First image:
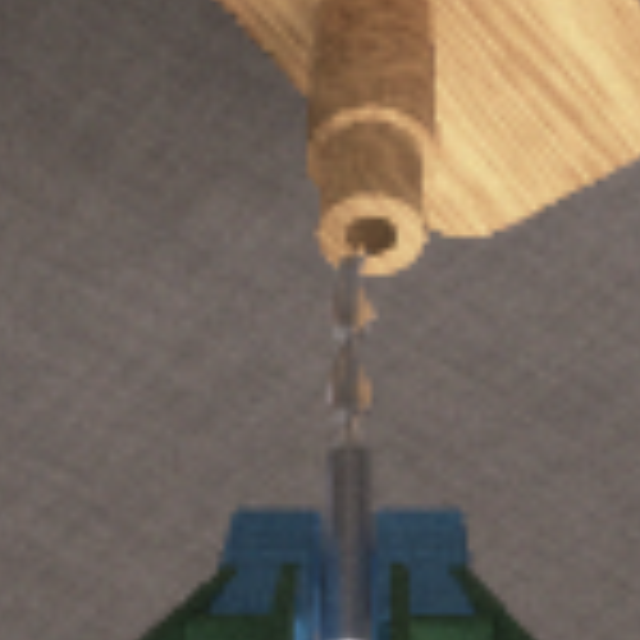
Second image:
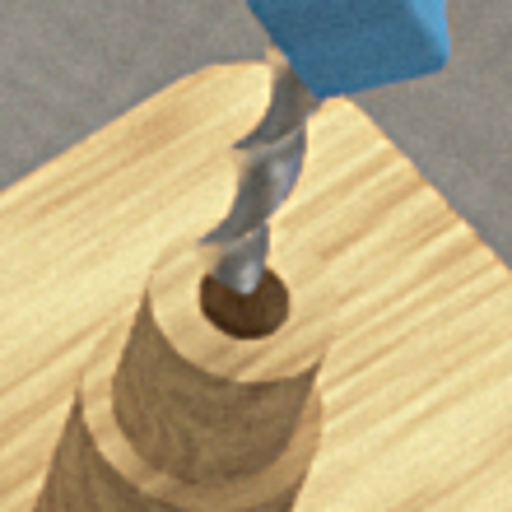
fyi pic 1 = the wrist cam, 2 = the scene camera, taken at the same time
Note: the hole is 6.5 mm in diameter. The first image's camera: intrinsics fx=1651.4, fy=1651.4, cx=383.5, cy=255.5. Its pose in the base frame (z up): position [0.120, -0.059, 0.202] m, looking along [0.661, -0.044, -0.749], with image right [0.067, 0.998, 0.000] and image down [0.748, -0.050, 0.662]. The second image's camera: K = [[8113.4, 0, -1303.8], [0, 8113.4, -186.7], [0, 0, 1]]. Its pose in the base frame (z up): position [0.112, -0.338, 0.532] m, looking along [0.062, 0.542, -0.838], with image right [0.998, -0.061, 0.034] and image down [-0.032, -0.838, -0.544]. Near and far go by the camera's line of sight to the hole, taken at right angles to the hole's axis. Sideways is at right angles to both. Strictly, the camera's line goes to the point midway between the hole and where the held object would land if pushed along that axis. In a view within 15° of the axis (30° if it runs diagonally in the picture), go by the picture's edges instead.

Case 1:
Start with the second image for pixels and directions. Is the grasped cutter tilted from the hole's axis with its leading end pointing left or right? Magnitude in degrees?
0 degrees
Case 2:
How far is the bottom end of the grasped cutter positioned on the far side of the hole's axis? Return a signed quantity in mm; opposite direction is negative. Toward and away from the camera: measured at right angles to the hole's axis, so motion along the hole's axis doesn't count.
-3
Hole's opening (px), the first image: (371, 236)
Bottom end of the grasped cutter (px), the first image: (352, 260)
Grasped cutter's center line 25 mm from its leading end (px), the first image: (350, 416)
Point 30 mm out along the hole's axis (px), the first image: (369, 416)
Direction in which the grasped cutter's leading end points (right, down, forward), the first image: [0.00, -0.66, 0.75]
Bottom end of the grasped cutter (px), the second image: (224, 267)
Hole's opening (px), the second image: (244, 299)
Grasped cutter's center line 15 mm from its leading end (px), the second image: (267, 154)
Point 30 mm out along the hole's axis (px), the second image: (332, 73)
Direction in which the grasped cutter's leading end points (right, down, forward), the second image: [-0.03, 0.55, 0.84]
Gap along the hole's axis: 8 mm
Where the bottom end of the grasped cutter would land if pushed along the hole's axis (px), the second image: (202, 324)
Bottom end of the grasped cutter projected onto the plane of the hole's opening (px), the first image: (353, 216)
